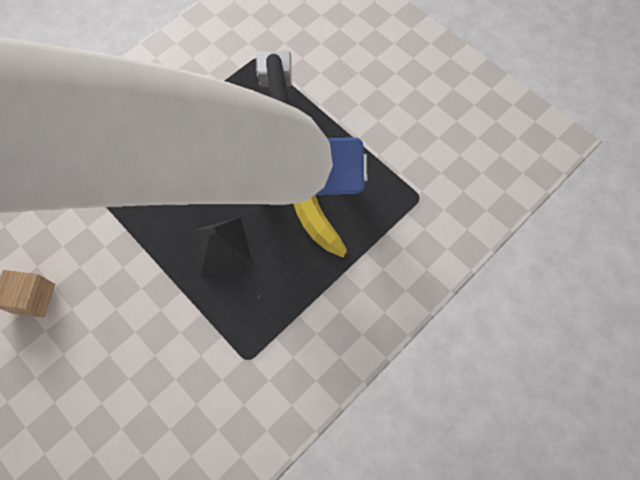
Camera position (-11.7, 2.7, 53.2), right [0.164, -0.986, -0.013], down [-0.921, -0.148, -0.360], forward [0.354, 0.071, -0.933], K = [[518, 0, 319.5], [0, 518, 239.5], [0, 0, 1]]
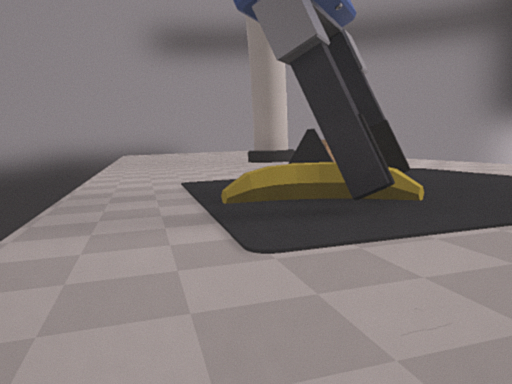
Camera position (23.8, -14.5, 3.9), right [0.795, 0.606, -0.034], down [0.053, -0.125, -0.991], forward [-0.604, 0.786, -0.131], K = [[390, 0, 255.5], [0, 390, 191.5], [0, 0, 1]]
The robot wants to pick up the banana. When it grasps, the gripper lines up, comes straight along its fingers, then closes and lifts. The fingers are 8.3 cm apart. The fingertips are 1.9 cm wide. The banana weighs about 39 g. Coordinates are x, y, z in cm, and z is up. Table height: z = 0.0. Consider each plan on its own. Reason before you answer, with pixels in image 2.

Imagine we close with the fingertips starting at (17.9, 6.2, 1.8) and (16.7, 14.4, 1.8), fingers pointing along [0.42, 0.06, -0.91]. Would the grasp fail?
Open fingertips: (409, 177) and (425, 165)
Their height above the table: 1.8 cm
Way in: clear.
The fingers overlap it by 0.2 cm from their tips.
They meet a corner or a slope.
That's too steep for friction to hold.
Answer: Yes.

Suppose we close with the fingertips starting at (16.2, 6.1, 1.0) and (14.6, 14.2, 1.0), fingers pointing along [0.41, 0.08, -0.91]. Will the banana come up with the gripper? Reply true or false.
Open fingertips: (376, 191) and (395, 176)
Their height above the table: 1.0 cm
Way in: clear.
The fingers overlap it by 1.8 cm from their tips.
Width at the pads: 2.4 cm
Once gripped, the pads press on it head-on.
Weight: about 39 g
Center of mass: (318, 182)
The pads can hold that.
Answer: true

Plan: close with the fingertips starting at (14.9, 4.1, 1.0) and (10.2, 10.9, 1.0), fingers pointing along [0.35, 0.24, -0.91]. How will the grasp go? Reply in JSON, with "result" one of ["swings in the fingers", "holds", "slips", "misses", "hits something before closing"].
Open fingertips: (337, 193) and (318, 178)
Their height above the table: 1.0 cm
Way in: clear.
The fingers overlap it by 1.8 cm from their tips.
Width at the pads: 2.6 cm
Once gripped, the pads press on it about 10° from head-on.
Weight: about 39 g
Center of mass: (318, 182)
The pads can hold that.
Answer: {"result": "holds"}

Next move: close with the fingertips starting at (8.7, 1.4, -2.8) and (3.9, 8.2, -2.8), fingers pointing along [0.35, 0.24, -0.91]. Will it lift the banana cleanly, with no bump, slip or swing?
Open fingertips: (217, 259) and (232, 227)
Their height above the table: -2.8 cm
Way in: a finger hits the table at (199, 193).
Answer: No.

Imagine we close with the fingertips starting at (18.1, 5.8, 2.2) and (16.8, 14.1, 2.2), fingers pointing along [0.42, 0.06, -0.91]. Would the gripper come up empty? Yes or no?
Open fingertips: (410, 169) and (426, 159)
Their height above the table: 2.2 cm
Way in: clear.
Between the pads: nothing. They close 0.4 cm to the side of it.
Answer: Yes
